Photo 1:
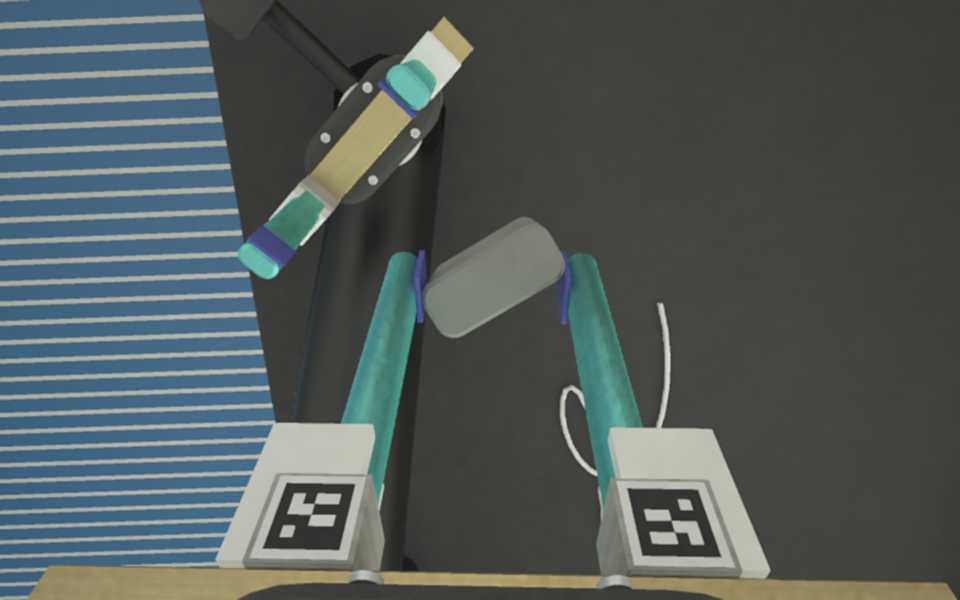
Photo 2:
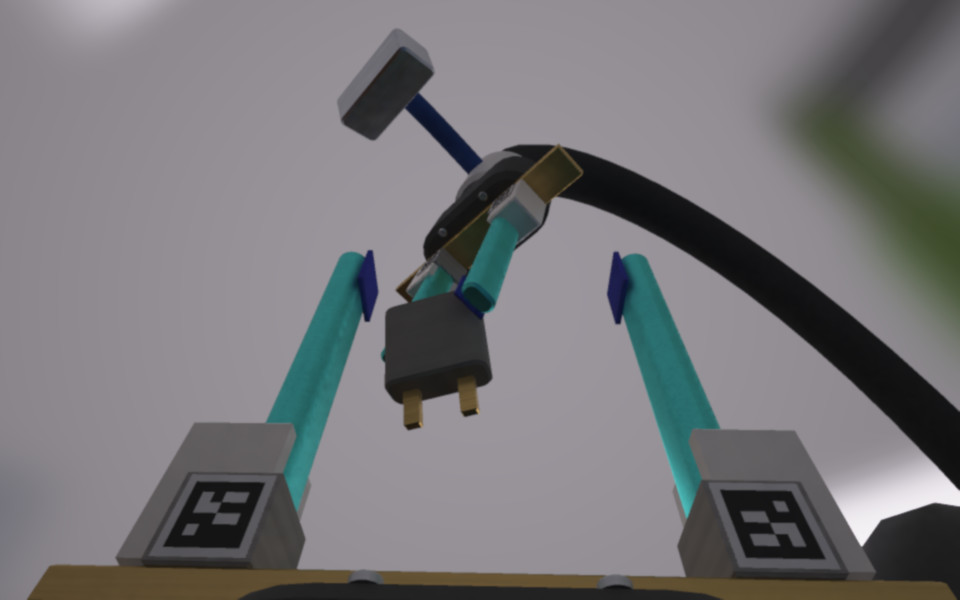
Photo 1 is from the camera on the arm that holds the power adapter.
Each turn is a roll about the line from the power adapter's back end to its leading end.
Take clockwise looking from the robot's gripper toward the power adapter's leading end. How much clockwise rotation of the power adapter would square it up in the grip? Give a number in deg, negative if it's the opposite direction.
31
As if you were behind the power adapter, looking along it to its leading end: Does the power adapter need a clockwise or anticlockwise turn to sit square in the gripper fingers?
clockwise
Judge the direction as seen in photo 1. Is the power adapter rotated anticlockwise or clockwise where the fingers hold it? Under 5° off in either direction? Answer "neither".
anticlockwise
